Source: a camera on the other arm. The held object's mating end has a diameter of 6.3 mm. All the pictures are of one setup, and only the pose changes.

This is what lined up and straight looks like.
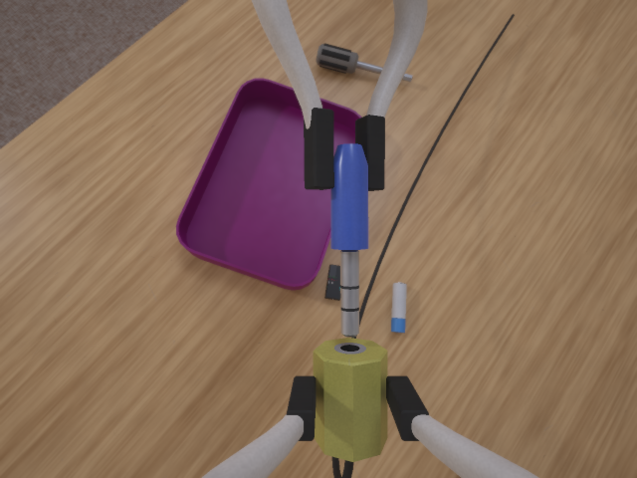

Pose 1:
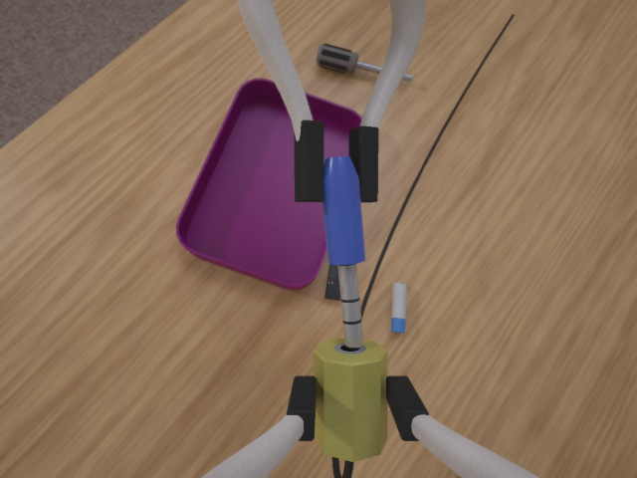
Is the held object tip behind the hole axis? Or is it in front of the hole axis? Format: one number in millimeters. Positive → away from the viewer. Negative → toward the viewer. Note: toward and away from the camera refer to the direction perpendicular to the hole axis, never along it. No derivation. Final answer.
0.2
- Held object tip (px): (354, 346)
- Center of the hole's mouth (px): (350, 348)

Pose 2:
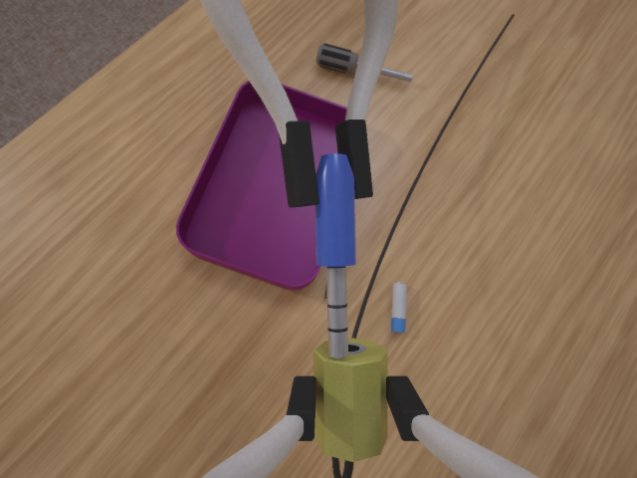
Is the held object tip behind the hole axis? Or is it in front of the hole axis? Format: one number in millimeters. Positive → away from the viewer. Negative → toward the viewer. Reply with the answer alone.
-9.1
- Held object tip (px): (338, 357)
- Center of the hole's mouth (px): (350, 348)

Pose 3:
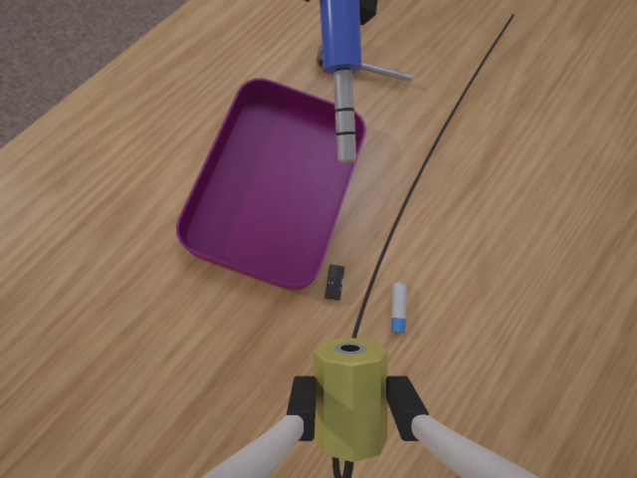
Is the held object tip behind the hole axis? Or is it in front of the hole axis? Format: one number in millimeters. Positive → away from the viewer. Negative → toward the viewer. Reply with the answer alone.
3.4
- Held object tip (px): (347, 162)
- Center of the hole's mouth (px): (350, 348)
